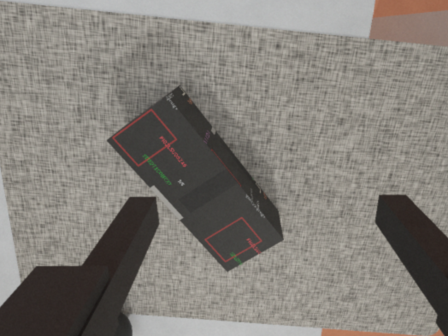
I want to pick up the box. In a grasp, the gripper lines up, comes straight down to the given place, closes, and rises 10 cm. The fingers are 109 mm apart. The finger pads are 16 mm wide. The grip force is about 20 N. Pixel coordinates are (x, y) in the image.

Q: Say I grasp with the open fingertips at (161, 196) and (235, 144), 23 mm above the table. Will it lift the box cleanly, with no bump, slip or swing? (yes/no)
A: yes
